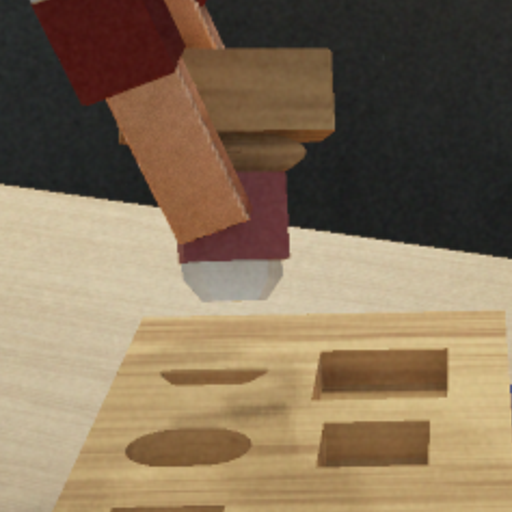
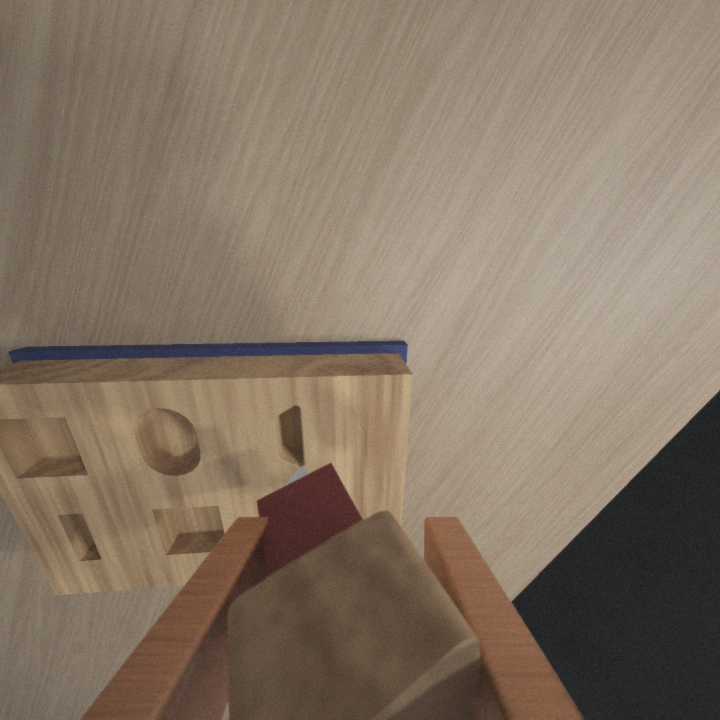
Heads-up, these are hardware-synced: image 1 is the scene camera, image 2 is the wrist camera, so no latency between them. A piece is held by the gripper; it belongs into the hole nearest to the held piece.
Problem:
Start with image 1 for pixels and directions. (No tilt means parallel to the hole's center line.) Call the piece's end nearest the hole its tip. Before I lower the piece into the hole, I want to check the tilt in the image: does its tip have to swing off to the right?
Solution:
Yes
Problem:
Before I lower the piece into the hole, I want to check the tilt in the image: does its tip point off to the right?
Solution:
No
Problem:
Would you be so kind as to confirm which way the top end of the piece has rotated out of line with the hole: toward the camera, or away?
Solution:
Away
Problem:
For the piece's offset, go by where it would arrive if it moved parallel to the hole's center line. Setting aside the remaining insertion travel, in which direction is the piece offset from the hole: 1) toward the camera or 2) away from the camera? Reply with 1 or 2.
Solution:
2
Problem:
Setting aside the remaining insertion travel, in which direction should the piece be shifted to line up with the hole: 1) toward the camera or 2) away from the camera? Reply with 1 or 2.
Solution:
1
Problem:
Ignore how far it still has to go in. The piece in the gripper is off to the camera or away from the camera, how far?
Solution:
Away from the camera, 5.3 mm.
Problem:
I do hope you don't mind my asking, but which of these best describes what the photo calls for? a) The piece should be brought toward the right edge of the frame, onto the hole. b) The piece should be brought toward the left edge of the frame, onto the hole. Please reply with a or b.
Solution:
b
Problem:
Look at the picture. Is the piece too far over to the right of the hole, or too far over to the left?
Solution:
right
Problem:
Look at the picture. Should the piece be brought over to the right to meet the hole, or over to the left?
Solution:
left
